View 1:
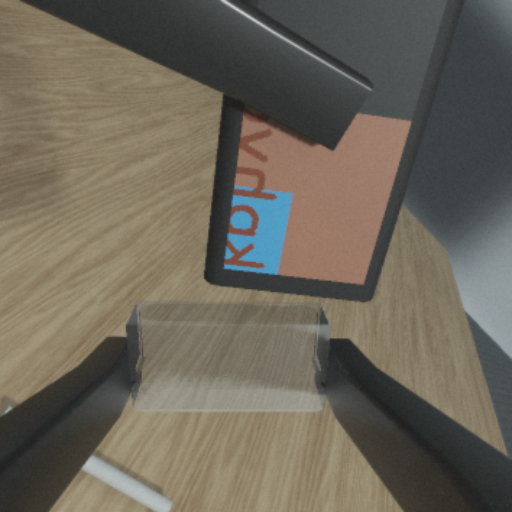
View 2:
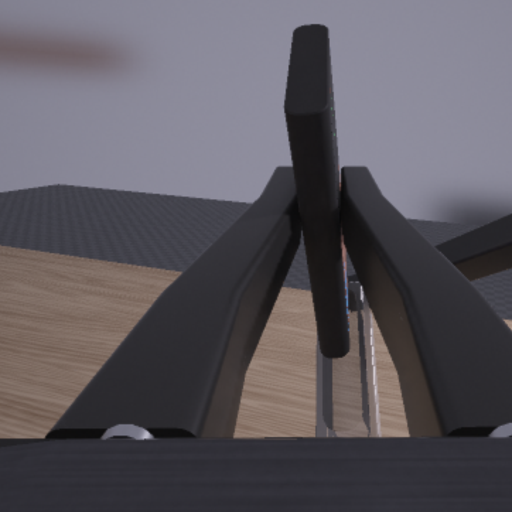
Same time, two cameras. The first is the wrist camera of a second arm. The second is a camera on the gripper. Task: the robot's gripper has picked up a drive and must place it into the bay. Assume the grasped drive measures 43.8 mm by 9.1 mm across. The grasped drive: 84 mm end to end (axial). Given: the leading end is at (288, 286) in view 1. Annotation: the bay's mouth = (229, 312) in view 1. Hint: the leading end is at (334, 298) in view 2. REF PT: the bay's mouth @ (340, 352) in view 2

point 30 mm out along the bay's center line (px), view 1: (229, 194)
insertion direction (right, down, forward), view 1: [-0.02, 0.90, 0.44]
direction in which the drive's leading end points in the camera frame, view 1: [-0.14, 0.83, 0.55]
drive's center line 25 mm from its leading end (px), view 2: (328, 245)
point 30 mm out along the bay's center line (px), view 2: (320, 303)
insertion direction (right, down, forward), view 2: [0.21, 0.69, 0.69]
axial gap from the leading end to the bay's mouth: 7 mm
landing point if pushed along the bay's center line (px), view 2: (338, 309)
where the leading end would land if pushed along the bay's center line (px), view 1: (287, 312)
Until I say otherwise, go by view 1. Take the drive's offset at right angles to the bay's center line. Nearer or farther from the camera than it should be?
farther
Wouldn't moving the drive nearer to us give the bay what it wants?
Yes
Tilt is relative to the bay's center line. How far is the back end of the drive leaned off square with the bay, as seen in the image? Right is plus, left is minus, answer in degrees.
7°
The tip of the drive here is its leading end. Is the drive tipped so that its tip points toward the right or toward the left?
Its tip points toward the left.
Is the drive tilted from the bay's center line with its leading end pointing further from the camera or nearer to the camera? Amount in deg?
7 degrees further
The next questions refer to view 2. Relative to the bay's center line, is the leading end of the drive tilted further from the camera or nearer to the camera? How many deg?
4 degrees nearer
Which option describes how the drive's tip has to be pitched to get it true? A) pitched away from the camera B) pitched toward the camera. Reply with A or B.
A
